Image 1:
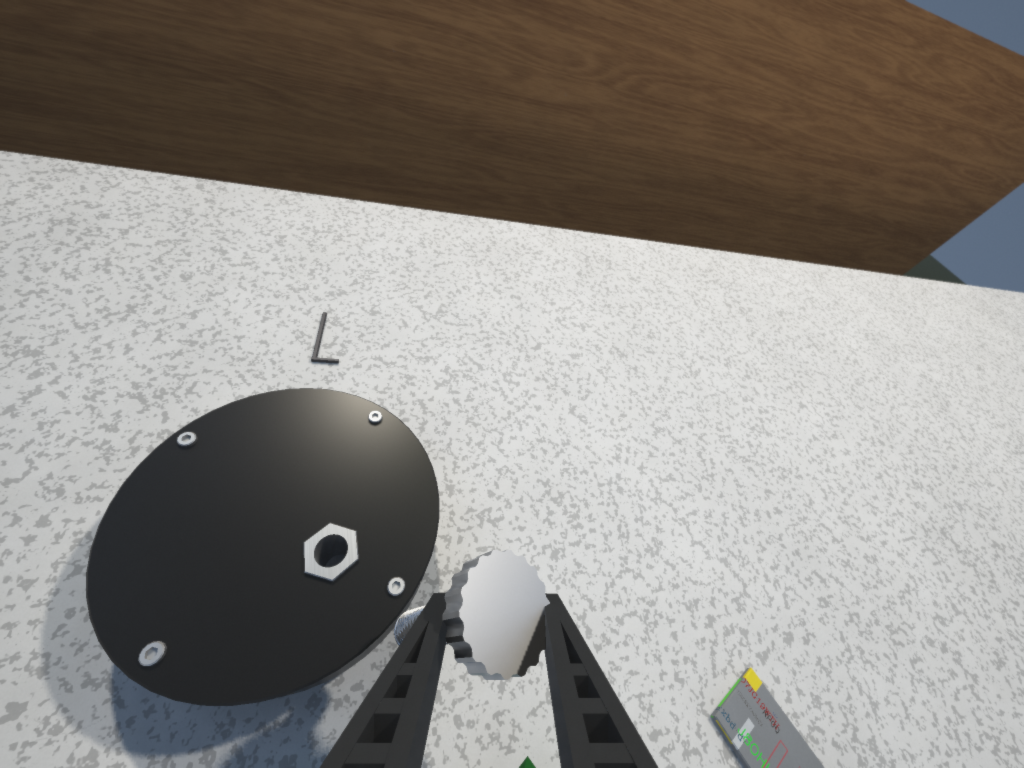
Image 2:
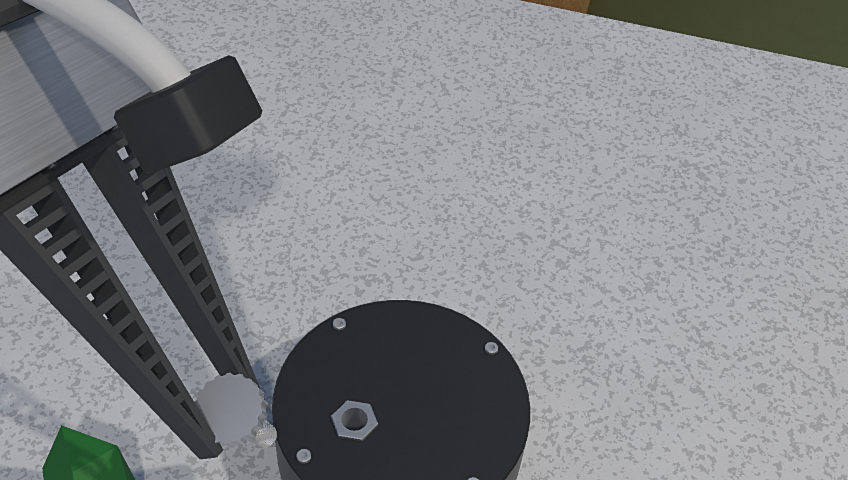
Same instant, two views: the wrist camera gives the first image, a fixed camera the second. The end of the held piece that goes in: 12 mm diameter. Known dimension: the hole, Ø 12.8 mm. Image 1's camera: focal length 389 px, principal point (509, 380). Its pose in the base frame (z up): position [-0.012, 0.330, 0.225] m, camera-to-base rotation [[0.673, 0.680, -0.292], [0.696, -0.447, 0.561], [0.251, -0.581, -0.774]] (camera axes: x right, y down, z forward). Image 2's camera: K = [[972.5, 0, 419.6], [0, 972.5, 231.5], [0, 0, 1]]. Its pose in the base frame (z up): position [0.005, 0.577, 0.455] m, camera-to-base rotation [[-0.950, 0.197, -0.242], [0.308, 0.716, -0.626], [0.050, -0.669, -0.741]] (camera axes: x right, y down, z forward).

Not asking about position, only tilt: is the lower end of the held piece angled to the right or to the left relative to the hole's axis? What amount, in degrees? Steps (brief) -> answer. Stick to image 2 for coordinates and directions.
Lower end at (264, 435)
50 mm back along its center line: (234, 412)
If it were straight, that would be at (256, 374)
The difference has a component of 23.2 px to the left
At about 2.44 px/mm, that's 23.2 / 2.44 = 9.5 mm
Its tail end leans asin(9.5 / 50) = 11° that way, so its lower end points to the right
=> Right, 11 degrees

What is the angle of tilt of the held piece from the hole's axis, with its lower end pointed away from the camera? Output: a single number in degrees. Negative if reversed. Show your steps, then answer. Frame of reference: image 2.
Lower end at (264, 435)
50 mm back along its center line: (234, 412)
If it were straight, that would be at (256, 374)
The difference has a component of 31.9 px nearer to the camera
At about 2.04 px/mm, that's 31.9 / 2.04 = 15.6 mm
Its tail end leans asin(15.6 / 50) = 18° that way, so its lower end points further from the camera
=> 18

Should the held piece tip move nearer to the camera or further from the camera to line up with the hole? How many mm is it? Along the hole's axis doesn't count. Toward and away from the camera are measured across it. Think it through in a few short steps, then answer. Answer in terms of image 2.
Image 2: lower end at (264, 435), hole at (354, 419)
Image 1: lower end at (409, 629), hole at (331, 550)
Let g be the gap along the axis, d the offset away from image 2's camera, and s the offset to the right in image 2
s ≈ -42.4 mm
In image 2 it looks -7.0 mm out along the axis: 0.52 g + 0.85 d + 0.07 s = -7.0
In image 1 it looks 12.4 mm across the axis (right is positive): -1.0 d + 0.03 s = 12.4
Solving: g = 14.6 mm, d = -13.7 mm
=> Further, 13.7 mm

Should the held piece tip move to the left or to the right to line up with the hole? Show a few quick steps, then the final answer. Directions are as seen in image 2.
Lower end at (264, 435), hole at (354, 419)
Gap along the axis ≈ 15.1 mm
Pushed straight in, it lands at (266, 452)
Its miss has a component of 89.5 px to the left
Scale that way ≈ 2.11 px/mm
Offset = 89.5 / 2.11 = 42.4 mm
=> Right
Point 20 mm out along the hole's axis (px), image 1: (325, 537)
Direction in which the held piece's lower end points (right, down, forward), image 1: [-0.59, 0.50, 0.64]
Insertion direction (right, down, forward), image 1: [-0.25, 0.58, 0.77]
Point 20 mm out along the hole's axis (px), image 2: (354, 396)
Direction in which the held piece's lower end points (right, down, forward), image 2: [0.10, 0.38, 0.92]
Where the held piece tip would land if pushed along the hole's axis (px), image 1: (407, 632)

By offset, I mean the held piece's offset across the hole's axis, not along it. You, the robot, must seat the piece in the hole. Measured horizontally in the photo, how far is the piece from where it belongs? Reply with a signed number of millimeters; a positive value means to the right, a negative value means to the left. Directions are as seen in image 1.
+34.9 mm

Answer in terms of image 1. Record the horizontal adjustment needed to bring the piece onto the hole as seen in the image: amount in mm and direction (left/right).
34.9 mm left
